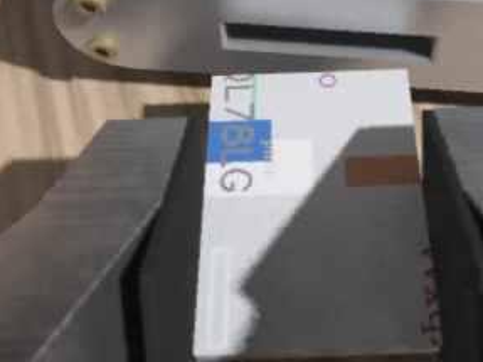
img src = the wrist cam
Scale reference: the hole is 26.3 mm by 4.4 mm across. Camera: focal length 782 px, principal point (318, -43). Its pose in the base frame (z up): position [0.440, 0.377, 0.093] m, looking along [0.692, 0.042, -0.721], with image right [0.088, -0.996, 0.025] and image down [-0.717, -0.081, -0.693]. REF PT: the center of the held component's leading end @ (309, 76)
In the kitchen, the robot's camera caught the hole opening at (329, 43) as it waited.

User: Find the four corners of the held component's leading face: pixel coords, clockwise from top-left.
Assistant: (212, 75), (406, 68), (405, 77), (214, 84)
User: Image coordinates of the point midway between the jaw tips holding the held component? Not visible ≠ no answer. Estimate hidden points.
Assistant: (313, 204)
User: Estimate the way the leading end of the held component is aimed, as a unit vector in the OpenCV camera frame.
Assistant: [-0.03, -0.74, 0.67]
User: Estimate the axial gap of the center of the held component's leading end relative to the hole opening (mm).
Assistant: 4
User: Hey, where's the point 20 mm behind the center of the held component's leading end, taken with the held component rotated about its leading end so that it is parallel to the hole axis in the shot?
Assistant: (296, 230)
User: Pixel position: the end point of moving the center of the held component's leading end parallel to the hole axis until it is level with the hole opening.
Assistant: (311, 52)
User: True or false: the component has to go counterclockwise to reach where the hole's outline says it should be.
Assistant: False.
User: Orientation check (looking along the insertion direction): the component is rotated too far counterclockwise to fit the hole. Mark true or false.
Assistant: True
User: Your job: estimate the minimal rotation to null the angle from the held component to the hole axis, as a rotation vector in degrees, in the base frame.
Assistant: [0, 2, -6]
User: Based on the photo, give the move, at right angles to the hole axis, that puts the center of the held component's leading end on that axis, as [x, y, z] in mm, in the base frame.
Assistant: [0.0, -2.1, 2.2]
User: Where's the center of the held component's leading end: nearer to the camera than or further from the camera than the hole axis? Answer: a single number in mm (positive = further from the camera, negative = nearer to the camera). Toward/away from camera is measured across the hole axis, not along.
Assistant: 2
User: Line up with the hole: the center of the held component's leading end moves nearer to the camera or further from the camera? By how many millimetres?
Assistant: 2 mm nearer
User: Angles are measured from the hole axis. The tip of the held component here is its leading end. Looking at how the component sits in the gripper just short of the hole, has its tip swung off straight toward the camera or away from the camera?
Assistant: Its tip has swung 2° toward the camera.
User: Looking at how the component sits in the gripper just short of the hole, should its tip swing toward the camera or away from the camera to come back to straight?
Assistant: Its tip should swing 2° away from the camera.
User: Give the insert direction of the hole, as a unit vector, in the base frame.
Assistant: [1.00, 0.02, 0.00]
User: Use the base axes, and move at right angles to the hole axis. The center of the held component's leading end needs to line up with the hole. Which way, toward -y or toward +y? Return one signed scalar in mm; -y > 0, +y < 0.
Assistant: 2
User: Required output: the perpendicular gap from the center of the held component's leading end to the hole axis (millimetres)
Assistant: 3
